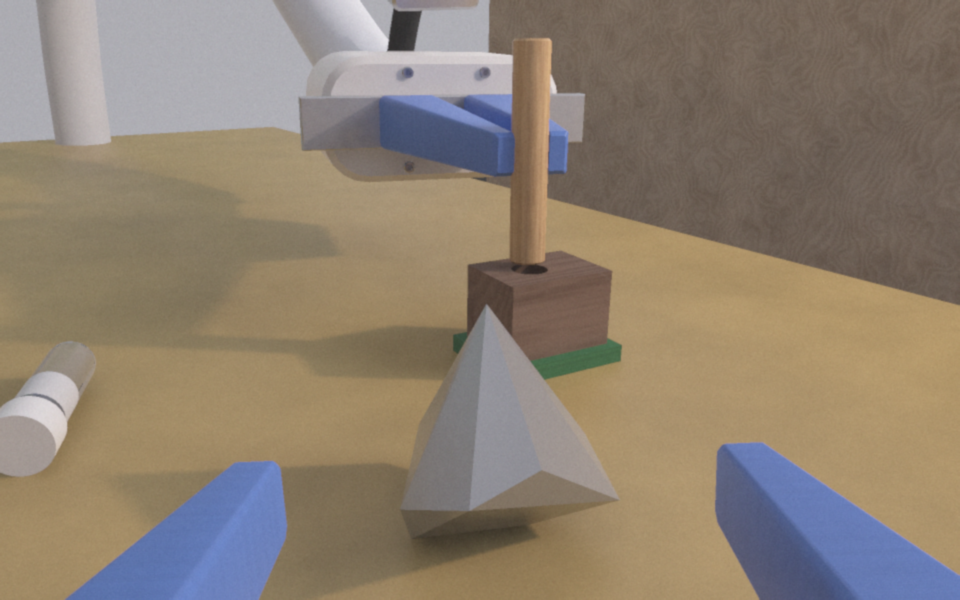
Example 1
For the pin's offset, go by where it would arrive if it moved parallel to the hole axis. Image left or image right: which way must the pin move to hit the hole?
Image right

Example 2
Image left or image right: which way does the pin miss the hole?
Image left

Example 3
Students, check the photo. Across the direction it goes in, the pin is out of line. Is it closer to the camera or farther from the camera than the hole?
Farther

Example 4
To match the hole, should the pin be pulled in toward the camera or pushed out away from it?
Pulled in

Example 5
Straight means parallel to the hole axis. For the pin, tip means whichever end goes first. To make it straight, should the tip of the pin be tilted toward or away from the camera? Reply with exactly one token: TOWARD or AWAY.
AWAY

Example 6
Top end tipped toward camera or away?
away
